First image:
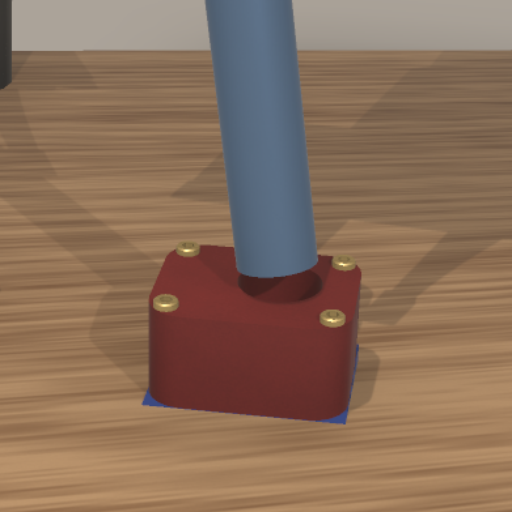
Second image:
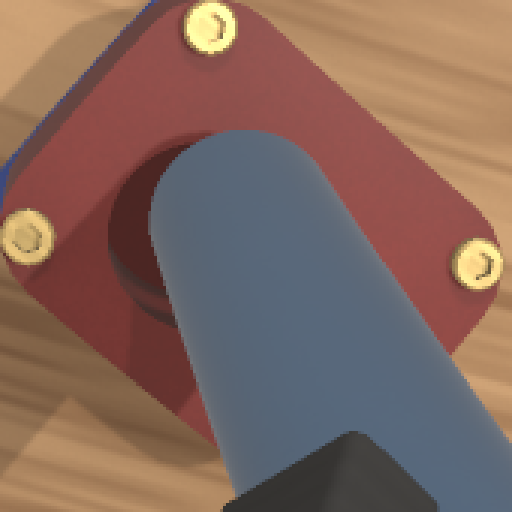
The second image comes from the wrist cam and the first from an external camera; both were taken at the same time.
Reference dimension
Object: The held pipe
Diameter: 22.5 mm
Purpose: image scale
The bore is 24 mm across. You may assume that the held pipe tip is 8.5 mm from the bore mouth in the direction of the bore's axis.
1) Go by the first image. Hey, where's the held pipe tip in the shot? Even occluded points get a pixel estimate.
[277, 263]
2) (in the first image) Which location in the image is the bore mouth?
[280, 282]
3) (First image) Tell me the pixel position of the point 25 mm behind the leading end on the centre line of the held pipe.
[267, 176]
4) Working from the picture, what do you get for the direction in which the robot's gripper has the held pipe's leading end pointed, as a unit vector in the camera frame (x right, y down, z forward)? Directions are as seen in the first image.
[0.09, 0.93, 0.35]
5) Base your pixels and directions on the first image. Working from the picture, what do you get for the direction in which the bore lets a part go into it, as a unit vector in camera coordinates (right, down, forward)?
[-0.06, 0.88, 0.47]
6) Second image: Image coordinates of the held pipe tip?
[242, 219]
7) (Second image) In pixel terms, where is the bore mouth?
[204, 238]
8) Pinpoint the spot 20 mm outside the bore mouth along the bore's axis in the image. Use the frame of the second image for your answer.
[222, 268]
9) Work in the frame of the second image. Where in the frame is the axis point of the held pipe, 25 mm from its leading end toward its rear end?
[282, 301]
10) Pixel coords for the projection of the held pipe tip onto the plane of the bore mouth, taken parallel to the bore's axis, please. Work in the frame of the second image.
[234, 209]
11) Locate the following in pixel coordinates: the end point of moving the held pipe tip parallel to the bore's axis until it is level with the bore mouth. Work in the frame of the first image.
[276, 290]
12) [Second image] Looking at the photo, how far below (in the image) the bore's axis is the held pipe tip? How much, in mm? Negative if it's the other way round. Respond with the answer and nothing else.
-3.6
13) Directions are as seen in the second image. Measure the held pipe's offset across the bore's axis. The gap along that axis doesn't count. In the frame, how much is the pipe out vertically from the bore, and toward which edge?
3.6 mm, toward the top edge
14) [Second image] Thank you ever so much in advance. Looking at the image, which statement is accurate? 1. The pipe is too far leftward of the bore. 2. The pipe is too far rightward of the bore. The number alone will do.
2
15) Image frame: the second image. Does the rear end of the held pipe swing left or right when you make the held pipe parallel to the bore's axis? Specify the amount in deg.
2 deg left
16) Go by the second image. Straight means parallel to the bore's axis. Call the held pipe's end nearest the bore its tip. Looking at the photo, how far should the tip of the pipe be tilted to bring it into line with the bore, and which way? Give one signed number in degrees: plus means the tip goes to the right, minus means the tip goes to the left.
2°
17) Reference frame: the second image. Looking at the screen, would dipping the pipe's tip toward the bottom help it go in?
Yes
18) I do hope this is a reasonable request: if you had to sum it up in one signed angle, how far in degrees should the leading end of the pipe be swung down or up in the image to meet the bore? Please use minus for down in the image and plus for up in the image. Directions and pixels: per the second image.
-11°
